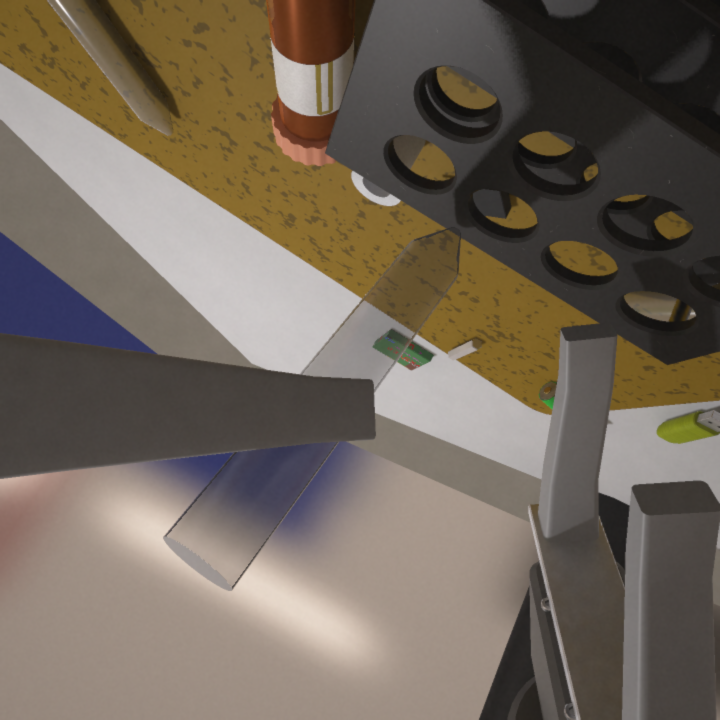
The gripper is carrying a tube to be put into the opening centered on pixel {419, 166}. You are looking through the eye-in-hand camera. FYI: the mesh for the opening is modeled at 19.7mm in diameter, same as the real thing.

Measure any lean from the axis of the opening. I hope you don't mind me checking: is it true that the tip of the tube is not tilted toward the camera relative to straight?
Yes

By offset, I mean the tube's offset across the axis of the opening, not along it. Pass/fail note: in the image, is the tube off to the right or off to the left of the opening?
Off to the right

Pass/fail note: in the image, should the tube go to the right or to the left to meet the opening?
To the left

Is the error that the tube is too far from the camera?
Yes

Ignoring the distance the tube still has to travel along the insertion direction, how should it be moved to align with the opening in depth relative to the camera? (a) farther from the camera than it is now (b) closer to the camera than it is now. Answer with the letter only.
b

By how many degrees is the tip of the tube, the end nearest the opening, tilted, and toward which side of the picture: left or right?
8° to the right

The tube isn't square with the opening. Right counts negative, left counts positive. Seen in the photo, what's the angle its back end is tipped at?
8°
